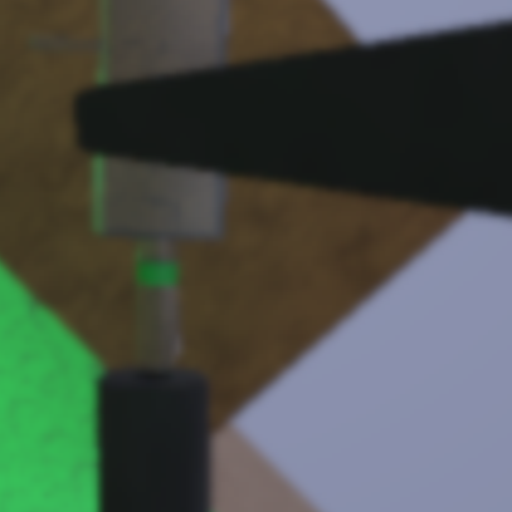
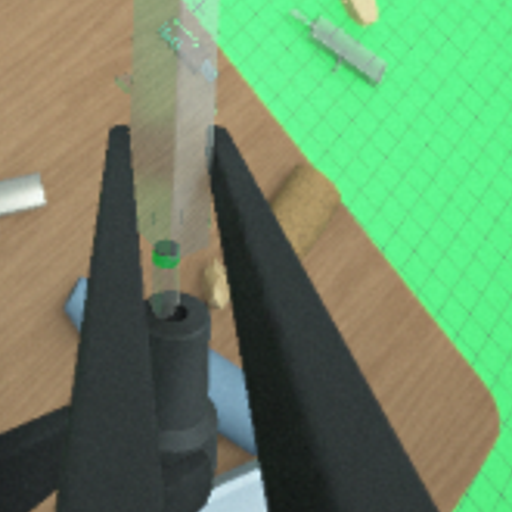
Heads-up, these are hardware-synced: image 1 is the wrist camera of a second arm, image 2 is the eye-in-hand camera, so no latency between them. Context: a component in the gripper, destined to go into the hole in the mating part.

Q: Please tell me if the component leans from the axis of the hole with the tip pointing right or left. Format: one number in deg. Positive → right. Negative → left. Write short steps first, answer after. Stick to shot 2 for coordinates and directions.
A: Tip at (163, 313)
30 mm back along its center line: (171, 113)
If it were straight, that would be at (169, 108)
The difference has a component of 1.9 px right
At about 6.96 px/mm, that's 1.9 / 6.96 = 0.3 mm
Its tail end leans asin(0.3 / 30) = 1° that way, so its tip points left
Final answer: -1

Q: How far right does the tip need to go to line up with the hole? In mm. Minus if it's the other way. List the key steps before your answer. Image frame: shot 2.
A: Tip at (163, 313), hole at (173, 312)
Gap along the axis ≈ 0.6 mm
Pushed straight in, it lands at (163, 317)
Its miss has a component of 10.0 px left
Scale that way ≈ 6.85 px/mm
Offset = 10.0 / 6.85 = 1.5 mm
Final answer: 1.5

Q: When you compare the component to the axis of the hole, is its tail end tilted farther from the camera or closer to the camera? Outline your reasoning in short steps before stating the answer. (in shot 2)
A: Tip at (163, 313)
30 mm back along its center line: (171, 113)
If it were straight, that would be at (169, 108)
The difference has a component of 4.2 px closer to the camera
At about 3.14 px/mm, that's 4.2 / 3.14 = 1.3 mm
Its tail end leans asin(1.3 / 30) = 2° that way, so its tip points farther from the camera
Final answer: closer
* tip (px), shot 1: (155, 372)
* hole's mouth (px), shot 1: (152, 375)
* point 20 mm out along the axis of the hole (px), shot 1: (147, 157)
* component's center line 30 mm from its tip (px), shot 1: (162, 46)
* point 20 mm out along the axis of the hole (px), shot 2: (177, 177)
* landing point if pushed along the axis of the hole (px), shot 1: (155, 378)

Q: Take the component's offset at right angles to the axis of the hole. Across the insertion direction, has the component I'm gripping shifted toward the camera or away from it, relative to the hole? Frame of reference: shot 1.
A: It has shifted toward the camera.

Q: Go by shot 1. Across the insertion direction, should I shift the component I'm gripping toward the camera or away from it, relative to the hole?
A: I should shift it away from the camera.
